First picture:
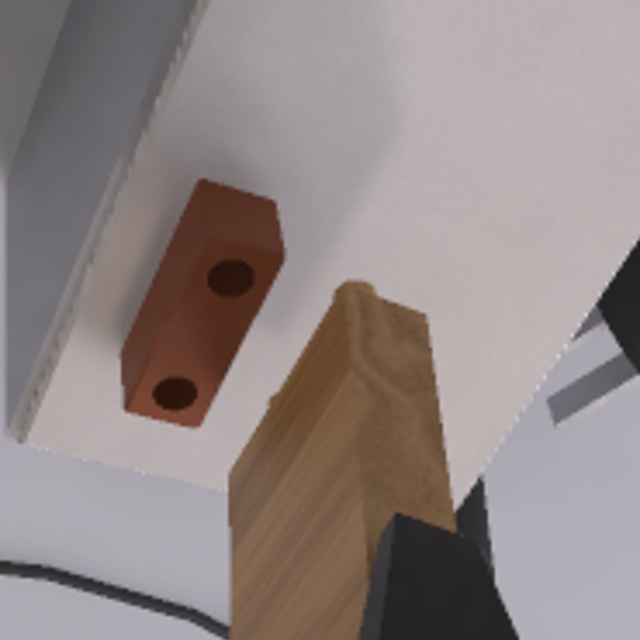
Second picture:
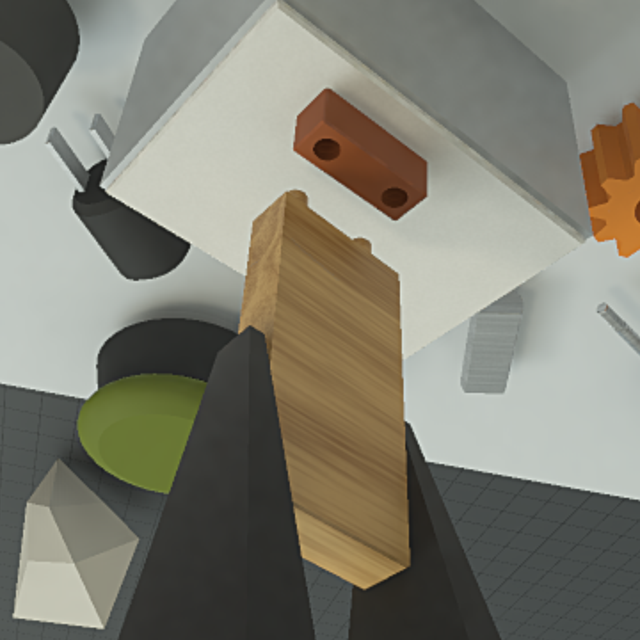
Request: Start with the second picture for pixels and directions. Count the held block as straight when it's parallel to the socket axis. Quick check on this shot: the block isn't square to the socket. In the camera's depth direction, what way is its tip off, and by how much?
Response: Away from the camera, 4.4°

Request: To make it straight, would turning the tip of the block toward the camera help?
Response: Yes

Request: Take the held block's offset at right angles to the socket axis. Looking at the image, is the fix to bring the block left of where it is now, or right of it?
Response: The fix is to bring it right.

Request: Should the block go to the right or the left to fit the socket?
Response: It should go to the right.

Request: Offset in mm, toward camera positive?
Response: -11.4 mm

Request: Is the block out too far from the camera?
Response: Yes

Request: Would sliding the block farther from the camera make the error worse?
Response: Yes

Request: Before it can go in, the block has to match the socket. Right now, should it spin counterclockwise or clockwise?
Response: counterclockwise

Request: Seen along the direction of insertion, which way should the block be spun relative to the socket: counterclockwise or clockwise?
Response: It should be spun counterclockwise.
